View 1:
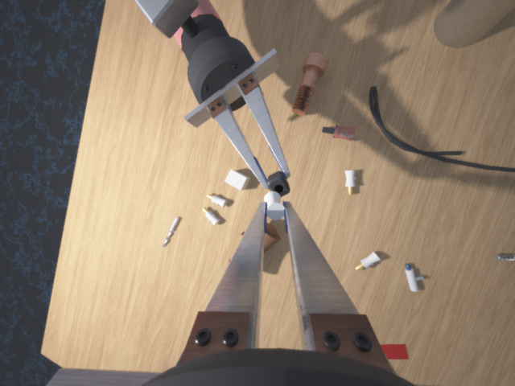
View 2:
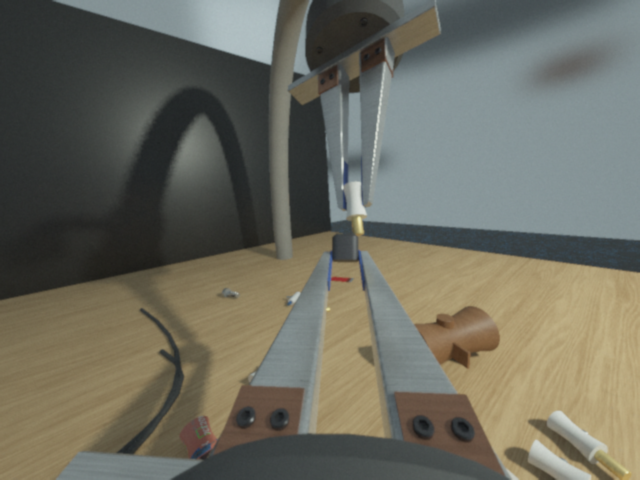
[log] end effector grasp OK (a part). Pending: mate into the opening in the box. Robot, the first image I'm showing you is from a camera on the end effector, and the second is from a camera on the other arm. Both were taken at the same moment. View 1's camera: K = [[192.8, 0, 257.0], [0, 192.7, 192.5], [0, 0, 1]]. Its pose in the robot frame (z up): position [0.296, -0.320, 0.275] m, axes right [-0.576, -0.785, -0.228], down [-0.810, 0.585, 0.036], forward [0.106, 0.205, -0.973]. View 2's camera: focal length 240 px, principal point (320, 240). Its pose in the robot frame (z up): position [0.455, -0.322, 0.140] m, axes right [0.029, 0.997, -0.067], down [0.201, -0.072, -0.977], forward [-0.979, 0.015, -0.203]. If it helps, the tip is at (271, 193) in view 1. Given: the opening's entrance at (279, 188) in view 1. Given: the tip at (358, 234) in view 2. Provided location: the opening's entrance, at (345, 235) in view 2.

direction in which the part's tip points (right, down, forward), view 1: [-0.04, -0.38, 0.92]
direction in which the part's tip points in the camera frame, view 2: [0.07, 0.97, -0.24]
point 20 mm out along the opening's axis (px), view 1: (279, 198)
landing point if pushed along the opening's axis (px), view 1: (271, 193)
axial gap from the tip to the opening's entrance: 0.8 mm
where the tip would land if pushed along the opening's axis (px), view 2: (358, 235)

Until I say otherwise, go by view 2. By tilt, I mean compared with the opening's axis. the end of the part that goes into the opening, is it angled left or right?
right

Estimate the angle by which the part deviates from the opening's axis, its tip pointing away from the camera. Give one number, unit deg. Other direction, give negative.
-2.3
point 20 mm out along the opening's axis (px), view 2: (345, 205)
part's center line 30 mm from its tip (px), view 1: (275, 209)

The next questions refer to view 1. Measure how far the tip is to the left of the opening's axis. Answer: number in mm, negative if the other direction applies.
+7.0

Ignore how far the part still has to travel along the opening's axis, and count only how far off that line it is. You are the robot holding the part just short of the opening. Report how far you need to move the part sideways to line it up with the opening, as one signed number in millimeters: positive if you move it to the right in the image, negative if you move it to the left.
+7.0 mm
